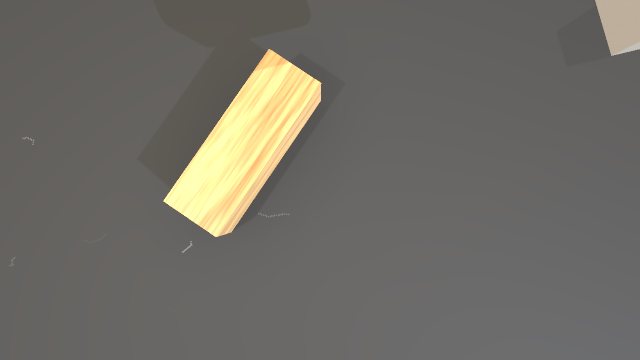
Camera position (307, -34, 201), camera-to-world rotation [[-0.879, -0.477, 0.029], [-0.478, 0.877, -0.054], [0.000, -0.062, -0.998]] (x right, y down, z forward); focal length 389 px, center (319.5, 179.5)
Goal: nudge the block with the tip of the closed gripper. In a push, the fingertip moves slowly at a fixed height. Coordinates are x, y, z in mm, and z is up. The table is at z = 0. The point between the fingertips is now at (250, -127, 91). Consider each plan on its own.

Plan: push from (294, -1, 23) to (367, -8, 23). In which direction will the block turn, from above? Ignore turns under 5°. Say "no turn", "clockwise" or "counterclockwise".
clockwise

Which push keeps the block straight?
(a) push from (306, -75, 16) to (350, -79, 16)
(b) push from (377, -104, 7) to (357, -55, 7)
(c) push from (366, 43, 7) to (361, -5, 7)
(c)

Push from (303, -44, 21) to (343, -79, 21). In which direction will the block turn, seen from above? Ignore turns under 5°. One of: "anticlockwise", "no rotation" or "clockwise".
anticlockwise

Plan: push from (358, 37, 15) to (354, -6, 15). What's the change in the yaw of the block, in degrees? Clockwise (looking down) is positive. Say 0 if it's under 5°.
0

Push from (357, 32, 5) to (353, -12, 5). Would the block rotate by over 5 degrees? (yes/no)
no

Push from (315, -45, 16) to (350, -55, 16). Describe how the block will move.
It slides, and turns counterclockwise by about 35° (seen from above).

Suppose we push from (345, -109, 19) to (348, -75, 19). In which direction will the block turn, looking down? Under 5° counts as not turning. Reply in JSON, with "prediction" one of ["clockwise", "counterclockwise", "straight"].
{"prediction": "straight"}
